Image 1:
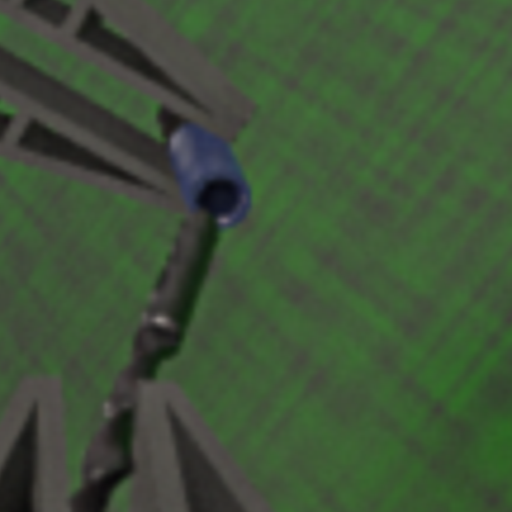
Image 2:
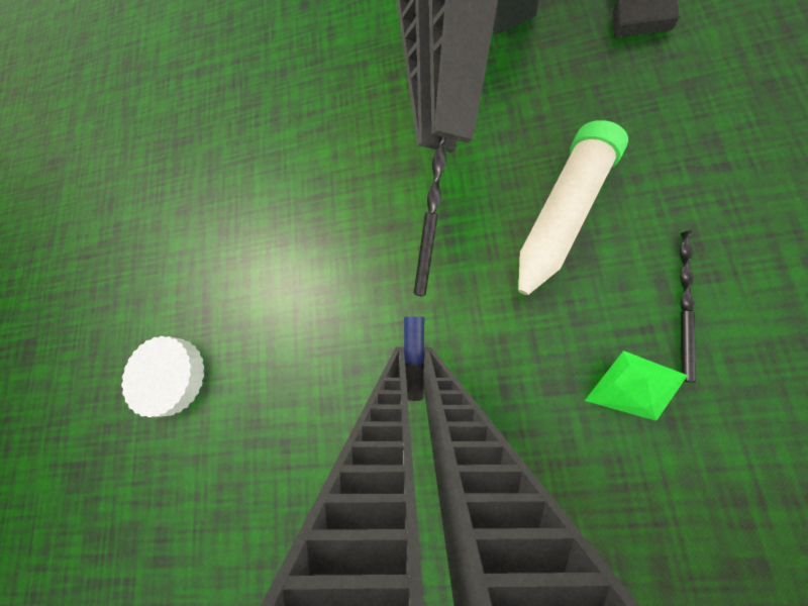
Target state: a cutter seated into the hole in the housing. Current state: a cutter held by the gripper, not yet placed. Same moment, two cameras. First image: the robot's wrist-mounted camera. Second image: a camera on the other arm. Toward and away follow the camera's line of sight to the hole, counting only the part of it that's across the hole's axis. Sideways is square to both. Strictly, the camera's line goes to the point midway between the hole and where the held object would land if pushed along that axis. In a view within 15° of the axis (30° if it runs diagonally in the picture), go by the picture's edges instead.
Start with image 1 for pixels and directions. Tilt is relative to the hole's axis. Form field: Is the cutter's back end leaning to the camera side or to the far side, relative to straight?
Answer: The back end leans 7° to the camera side.

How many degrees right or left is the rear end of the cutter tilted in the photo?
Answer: 15° left.
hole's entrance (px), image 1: [219, 200]
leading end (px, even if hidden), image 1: [201, 228]
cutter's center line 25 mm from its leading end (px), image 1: [172, 304]
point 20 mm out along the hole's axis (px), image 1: [242, 257]
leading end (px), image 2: [419, 295]
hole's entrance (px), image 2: [414, 316]
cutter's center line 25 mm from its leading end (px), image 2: [428, 237]
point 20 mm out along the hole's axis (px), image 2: [414, 272]
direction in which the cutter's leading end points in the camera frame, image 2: [-0.13, 0.96, 0.26]
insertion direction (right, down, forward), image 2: [-0.01, 1.00, 0.01]
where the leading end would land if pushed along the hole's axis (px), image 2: [419, 317]
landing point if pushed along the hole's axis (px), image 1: [191, 202]

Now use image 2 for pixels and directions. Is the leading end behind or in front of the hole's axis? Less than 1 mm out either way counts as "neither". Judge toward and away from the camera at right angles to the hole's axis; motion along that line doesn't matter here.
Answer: in front

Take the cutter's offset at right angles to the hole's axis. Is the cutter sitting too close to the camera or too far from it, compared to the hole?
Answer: Too close
